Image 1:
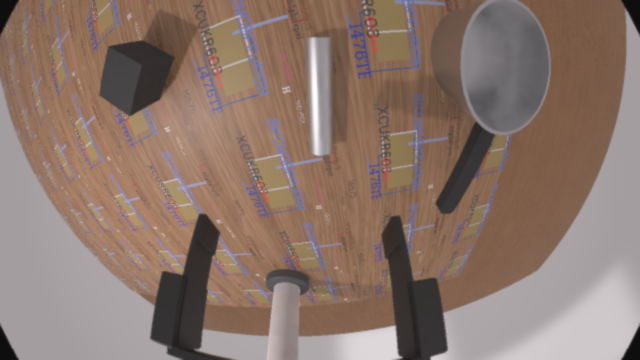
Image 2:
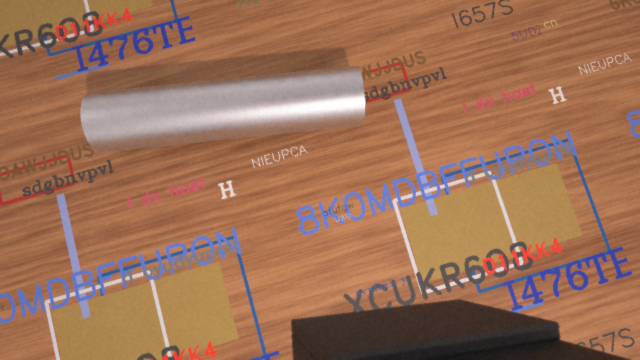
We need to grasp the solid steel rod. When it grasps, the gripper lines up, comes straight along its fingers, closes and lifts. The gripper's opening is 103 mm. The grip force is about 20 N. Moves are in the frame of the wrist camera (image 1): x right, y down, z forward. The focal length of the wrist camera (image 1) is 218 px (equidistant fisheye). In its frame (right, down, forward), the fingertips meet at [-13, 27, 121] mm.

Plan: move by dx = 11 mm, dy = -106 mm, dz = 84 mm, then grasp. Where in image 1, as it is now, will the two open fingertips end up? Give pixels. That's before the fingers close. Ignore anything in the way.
[266, 100] and [369, 101]

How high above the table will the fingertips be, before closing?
8 mm

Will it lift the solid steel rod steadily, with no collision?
Yes.
